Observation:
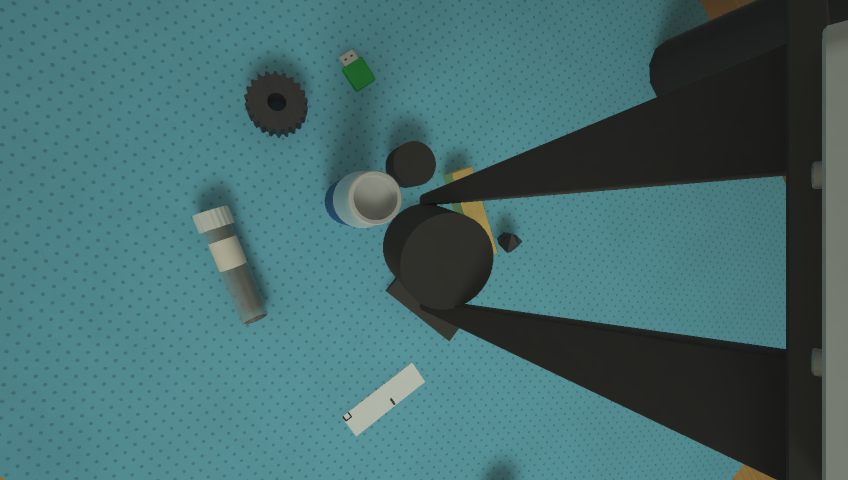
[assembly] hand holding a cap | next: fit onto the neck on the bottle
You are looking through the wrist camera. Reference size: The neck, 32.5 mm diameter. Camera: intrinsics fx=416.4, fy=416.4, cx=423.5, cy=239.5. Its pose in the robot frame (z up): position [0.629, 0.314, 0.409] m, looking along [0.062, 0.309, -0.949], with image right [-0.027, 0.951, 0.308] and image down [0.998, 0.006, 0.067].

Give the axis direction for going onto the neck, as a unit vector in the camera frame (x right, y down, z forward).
[-0.31, -0.07, 0.95]
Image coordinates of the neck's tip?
[375, 197]
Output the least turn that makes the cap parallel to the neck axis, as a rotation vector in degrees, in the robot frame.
[0, -7, 0]
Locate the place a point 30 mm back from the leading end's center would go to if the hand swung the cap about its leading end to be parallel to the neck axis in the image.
[448, 251]
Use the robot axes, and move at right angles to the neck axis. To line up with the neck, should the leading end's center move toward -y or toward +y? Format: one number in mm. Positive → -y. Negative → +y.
8
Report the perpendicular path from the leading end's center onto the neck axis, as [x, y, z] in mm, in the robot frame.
[-22.8, -8.3, 0.0]
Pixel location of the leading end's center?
[423, 245]
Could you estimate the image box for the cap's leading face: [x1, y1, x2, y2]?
[382, 203, 462, 285]
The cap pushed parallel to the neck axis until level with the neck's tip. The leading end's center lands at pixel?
[388, 236]
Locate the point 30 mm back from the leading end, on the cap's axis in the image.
[447, 261]
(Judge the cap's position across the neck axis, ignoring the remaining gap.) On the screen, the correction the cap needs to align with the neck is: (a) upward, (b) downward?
(a) upward
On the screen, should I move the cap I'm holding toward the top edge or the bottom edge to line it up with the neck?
top
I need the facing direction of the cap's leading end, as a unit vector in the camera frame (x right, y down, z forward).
[-0.30, -0.20, 0.93]
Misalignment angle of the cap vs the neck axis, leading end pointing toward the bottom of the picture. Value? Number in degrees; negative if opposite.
-7
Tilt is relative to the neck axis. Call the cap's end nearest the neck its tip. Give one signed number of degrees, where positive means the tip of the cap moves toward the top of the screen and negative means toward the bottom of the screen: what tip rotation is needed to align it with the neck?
-7
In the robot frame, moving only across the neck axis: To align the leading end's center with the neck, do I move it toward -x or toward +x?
-x
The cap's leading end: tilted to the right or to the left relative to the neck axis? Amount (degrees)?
0°
